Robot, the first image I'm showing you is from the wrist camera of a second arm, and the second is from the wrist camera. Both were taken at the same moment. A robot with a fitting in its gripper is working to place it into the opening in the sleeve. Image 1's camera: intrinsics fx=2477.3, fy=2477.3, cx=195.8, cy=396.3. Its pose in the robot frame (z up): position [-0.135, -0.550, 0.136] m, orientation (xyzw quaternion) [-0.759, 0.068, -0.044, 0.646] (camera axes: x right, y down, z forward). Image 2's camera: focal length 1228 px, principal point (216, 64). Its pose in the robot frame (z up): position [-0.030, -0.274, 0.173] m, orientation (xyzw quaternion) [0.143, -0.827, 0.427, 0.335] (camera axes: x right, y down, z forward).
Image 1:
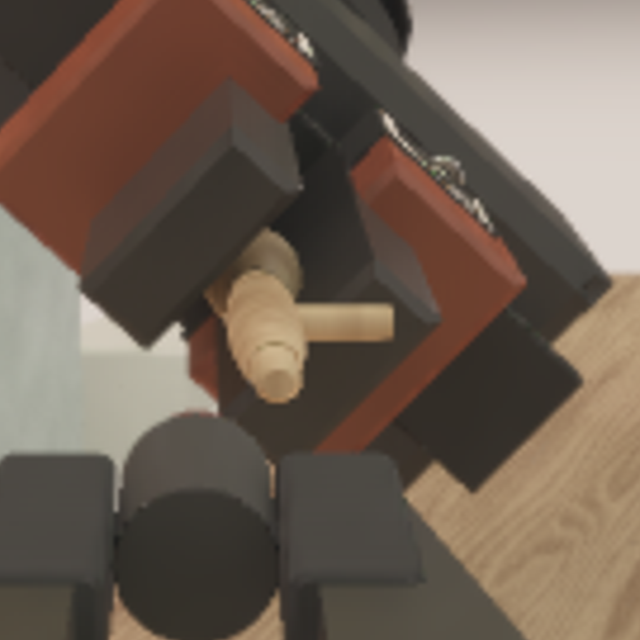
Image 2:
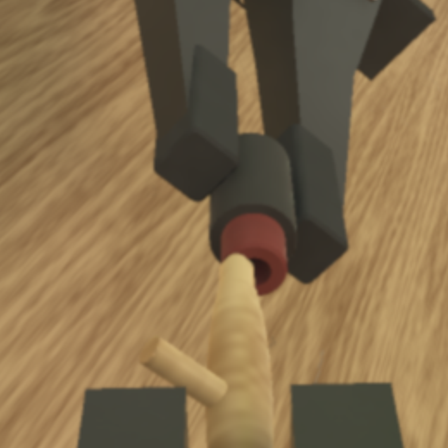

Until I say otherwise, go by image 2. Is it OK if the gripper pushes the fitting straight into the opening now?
Not yet. Tilt the fitting's back end 2° toward the camera, pivoting on its leading end. Move the fitting 2.0 mm right and 6.9 mm away from the camera. Then slide it straight in.
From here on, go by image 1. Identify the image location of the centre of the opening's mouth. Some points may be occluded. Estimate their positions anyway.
(196, 459)
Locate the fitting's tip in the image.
(278, 384)
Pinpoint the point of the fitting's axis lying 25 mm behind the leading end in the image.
(261, 317)
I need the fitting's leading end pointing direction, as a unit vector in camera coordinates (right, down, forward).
[0.02, 0.23, -0.97]
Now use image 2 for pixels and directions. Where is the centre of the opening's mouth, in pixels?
(254, 272)
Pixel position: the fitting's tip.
(236, 262)
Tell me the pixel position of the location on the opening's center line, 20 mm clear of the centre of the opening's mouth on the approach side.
(259, 387)
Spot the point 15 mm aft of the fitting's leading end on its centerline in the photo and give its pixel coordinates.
(238, 357)
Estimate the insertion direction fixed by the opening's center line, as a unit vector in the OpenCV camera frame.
[0.00, -0.43, 0.90]
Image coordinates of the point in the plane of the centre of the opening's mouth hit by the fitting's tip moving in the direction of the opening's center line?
(235, 222)
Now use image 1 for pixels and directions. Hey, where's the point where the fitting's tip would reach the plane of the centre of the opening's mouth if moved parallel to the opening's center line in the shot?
(282, 412)
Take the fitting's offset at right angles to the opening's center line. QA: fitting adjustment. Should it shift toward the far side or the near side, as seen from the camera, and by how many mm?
Far side, 3.2 mm
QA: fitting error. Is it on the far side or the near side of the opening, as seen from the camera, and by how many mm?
Near side, 3.2 mm
